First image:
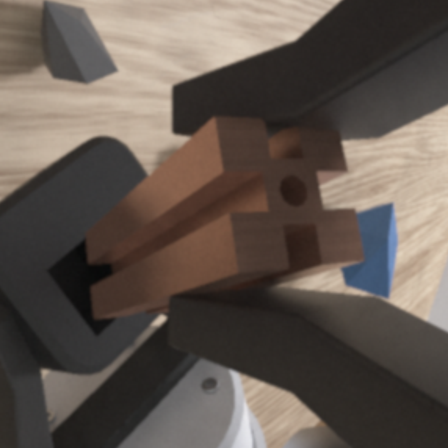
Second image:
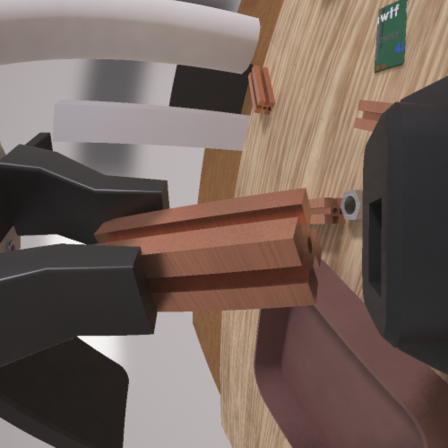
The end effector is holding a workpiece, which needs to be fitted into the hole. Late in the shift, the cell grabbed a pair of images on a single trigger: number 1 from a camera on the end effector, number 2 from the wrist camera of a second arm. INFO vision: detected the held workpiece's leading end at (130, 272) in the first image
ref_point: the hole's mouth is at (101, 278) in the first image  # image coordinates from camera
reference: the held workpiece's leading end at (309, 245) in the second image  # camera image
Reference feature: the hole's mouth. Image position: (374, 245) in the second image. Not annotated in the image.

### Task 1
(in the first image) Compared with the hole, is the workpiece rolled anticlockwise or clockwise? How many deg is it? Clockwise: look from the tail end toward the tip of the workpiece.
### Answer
Clockwise, 35°
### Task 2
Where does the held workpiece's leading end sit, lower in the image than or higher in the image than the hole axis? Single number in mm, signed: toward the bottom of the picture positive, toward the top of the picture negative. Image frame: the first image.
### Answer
0.0
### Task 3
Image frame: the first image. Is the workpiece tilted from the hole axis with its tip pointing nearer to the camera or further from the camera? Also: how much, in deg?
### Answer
Further, 11°
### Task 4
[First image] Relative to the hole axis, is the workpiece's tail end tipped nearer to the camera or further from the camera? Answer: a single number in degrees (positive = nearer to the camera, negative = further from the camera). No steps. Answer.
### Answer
11
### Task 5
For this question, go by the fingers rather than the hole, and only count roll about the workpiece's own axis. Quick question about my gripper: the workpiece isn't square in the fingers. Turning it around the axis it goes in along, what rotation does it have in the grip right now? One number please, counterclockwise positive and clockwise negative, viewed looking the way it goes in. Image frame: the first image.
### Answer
3°
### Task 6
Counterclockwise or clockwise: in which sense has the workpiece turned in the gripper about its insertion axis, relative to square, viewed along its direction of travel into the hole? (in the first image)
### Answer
Counterclockwise
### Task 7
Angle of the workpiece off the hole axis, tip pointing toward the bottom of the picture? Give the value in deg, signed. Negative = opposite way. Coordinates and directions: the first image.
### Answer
5
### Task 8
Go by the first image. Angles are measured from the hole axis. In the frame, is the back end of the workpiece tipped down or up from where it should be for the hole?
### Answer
up
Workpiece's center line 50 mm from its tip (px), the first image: (284, 195)
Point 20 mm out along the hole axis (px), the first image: (156, 268)
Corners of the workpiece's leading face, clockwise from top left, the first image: (85, 232), (165, 229), (175, 311), (93, 319)
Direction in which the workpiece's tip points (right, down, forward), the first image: [-0.32, 0.26, 0.91]
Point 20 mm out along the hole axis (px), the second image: (263, 244)
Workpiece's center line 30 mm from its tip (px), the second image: (172, 259)
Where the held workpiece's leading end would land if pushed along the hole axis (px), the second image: (374, 245)
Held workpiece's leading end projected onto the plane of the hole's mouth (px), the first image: (100, 278)
